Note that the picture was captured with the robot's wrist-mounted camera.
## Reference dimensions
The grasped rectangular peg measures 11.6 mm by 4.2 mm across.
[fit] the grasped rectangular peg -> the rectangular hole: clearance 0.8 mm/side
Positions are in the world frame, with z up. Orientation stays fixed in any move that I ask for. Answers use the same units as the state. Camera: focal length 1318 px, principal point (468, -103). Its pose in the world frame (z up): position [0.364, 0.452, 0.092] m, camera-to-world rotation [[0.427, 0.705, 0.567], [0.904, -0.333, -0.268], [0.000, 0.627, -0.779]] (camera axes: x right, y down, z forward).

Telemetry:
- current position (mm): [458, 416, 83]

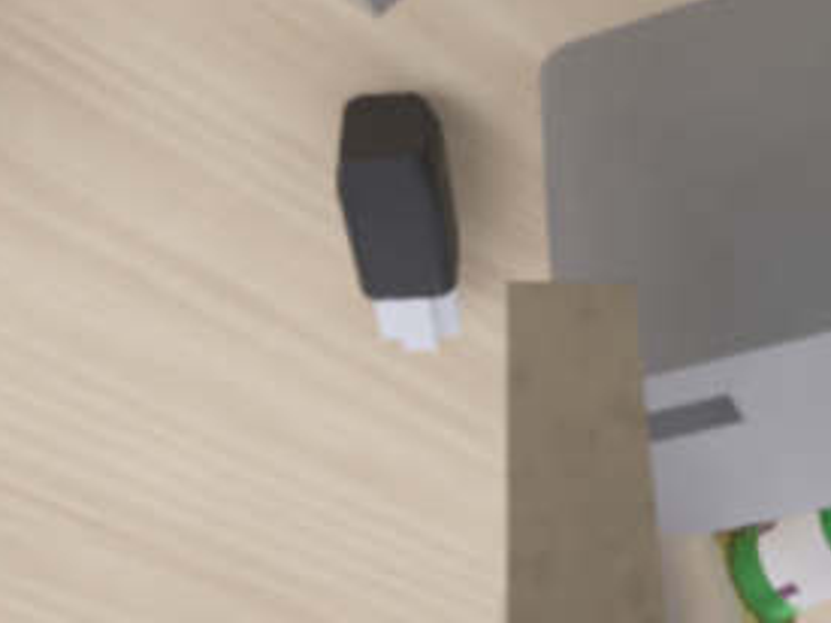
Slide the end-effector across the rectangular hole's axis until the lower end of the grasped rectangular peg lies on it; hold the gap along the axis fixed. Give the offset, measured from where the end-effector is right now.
[28, 1, 0]

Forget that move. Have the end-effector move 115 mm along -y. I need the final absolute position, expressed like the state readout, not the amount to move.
[458, 301, 83]
